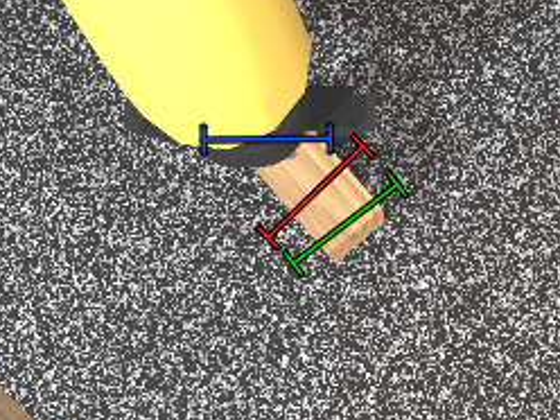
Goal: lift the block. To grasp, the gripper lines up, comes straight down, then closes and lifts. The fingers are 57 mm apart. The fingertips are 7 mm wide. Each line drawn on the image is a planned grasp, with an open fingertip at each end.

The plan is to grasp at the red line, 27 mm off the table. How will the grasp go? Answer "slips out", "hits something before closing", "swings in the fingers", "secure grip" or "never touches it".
secure grip
